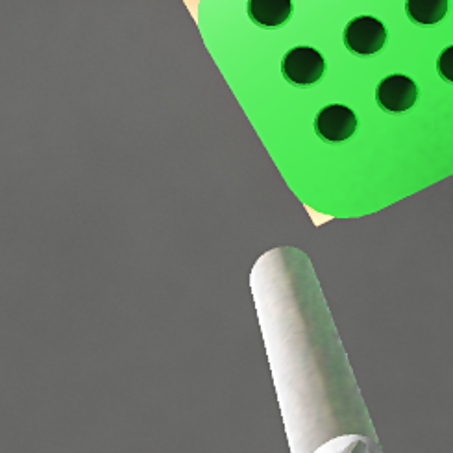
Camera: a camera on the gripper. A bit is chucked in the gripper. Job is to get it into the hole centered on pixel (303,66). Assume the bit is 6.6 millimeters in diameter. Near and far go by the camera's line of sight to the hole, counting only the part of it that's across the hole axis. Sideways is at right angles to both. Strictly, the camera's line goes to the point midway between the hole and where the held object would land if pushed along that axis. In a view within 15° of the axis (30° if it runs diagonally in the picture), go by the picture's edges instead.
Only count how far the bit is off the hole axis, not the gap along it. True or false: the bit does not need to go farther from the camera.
False

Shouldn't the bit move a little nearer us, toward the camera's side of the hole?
No

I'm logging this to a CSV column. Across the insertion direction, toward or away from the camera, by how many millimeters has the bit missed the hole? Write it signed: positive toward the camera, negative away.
4.2

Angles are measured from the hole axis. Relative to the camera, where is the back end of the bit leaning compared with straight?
Toward the camera

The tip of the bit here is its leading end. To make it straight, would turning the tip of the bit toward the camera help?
Yes

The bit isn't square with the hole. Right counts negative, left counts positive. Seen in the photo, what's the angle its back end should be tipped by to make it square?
13.9°

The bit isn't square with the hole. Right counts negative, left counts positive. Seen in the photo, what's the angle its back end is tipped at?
-13.9°

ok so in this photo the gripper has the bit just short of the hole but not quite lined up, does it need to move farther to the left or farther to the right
farther to the left

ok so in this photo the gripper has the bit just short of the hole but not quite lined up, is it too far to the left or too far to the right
too far to the right
